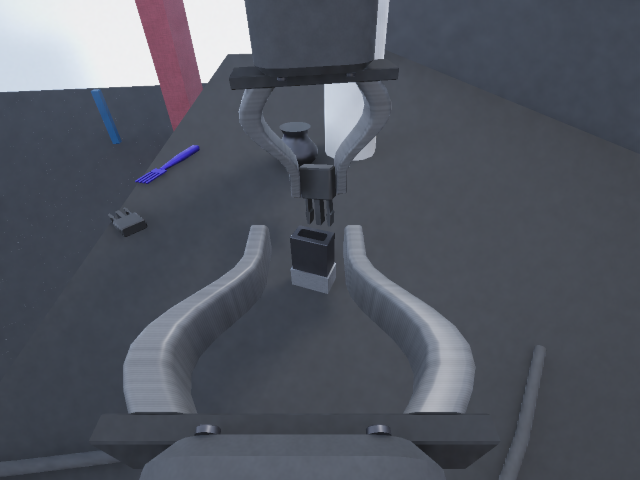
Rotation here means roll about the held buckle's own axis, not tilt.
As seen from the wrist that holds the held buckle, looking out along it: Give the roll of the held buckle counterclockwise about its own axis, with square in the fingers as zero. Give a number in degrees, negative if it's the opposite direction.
-28

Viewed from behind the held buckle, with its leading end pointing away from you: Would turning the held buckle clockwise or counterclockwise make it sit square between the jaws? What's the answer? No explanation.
counterclockwise

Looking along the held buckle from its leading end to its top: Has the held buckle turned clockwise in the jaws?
no

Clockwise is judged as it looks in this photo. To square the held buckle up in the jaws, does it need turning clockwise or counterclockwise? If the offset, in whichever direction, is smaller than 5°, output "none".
counterclockwise
